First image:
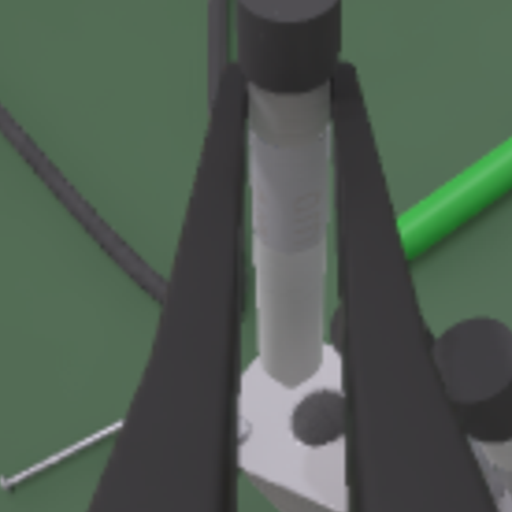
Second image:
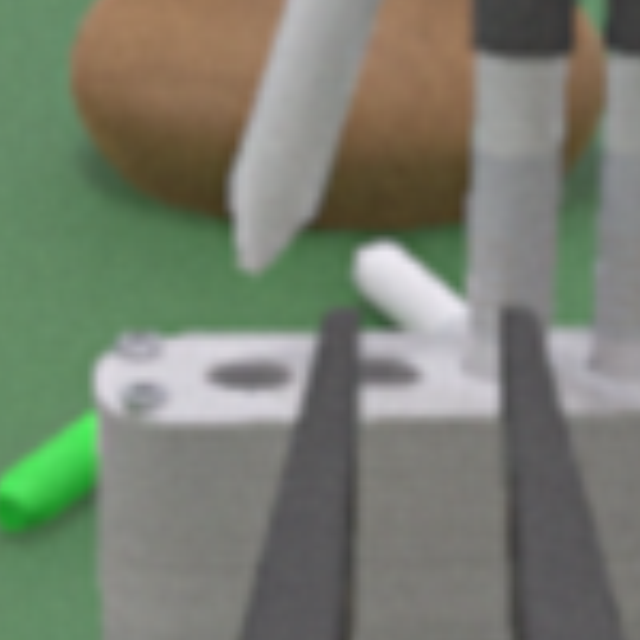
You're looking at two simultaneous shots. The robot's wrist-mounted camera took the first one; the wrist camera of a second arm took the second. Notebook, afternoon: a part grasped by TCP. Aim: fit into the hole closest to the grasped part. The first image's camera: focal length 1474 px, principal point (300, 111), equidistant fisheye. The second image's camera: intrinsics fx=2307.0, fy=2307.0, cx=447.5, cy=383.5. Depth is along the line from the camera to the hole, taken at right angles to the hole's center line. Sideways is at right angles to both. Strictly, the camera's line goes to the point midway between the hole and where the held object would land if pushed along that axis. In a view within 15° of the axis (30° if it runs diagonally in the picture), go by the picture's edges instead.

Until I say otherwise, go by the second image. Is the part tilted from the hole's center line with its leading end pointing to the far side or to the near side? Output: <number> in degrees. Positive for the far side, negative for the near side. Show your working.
If it were straight, the part would be seen about 71° from end-on
It's seen about 83° from end-on
Its rear end leans 83 - 71 = 12° to the far side, so its leading end points to the near side
=> -12
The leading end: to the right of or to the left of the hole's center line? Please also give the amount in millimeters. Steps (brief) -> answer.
Leading end at (250, 269), hole at (250, 373)
Gap along the axis ≈ 13.4 mm
Pushed straight in, it lands at (250, 373)
Its miss has a component of 0.2 px left
Scale that way ≈ 8.28 px/mm
Offset = 0.2 / 8.28 = 0.0 mm
=> 0.0 mm
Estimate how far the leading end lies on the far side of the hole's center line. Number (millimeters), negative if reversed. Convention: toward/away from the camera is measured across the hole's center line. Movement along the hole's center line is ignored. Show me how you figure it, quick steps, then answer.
The second image: leading end at (250, 269), hole at (250, 373)
The first image: leading end at (291, 382), hole at (319, 417)
Let g be the gap along the axis, d the offset away from the second image's camera, and s the offset to the right in the second image
s ≈ 0.0 mm
In the second image it looks 12.4 mm out along the axis: 0.93 g + 0.37 d = 12.4
In the first image it looks -0.1 mm across the axis (right is positive): 0.93 d + 0.36 s = -0.1
Solving: g = 13.4 mm, d = -0.1 mm
=> -0.1
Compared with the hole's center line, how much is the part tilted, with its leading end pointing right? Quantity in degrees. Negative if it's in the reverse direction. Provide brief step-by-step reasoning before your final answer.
Leading end at (250, 269)
30 mm back along its center line: (326, 26)
If it were straight, that would be at (251, 20)
The difference has a component of 76.4 px right
At about 8.66 px/mm, that's 76.4 / 8.66 = 8.8 mm
Its rear end leans asin(8.8 / 30) = 17° that way, so its leading end points left
=> -17
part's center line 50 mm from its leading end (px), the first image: (289, 210)
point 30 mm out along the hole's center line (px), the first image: (253, 334)
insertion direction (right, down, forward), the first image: [0.35, 0.59, 0.72]
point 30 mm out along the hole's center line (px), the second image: (251, 134)
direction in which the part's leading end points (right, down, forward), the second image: [-0.31, 0.94, 0.14]
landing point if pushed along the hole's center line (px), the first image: (318, 417)
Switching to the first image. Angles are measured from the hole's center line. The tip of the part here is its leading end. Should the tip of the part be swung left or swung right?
It should be swung right.
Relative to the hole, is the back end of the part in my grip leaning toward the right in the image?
Yes
